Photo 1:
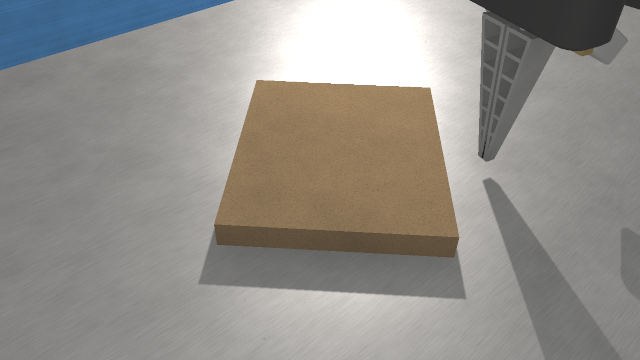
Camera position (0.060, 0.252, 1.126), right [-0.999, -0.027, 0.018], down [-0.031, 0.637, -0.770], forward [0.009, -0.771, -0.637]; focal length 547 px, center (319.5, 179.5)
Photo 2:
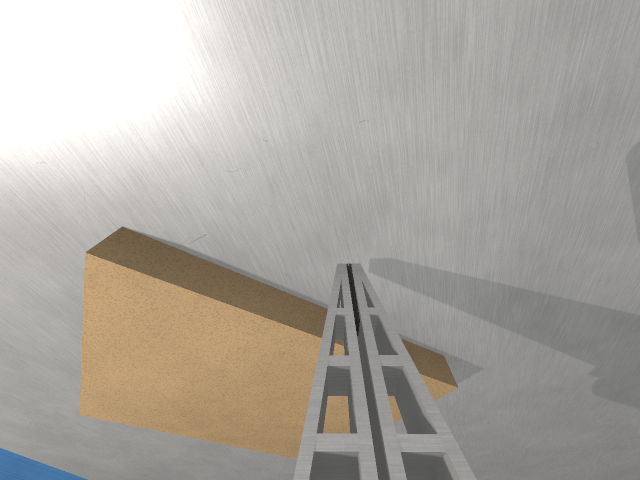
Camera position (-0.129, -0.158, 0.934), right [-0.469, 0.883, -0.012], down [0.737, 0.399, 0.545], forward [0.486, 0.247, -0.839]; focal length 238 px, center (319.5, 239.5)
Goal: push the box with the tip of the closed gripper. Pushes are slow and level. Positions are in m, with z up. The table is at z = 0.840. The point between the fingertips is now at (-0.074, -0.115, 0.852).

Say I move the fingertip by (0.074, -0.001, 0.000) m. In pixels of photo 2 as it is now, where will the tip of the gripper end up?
(281, 354)

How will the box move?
It slides along with almost no turn.

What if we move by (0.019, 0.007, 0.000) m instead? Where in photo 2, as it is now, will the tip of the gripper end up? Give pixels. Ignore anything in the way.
(338, 302)
